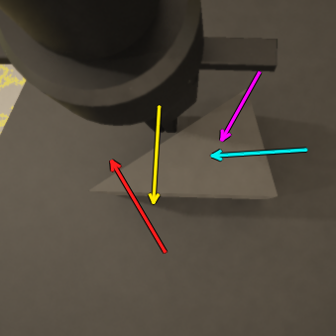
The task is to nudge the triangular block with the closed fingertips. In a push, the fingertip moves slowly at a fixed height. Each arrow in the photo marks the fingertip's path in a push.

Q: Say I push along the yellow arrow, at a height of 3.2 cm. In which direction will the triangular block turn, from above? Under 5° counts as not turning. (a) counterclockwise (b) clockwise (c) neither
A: a
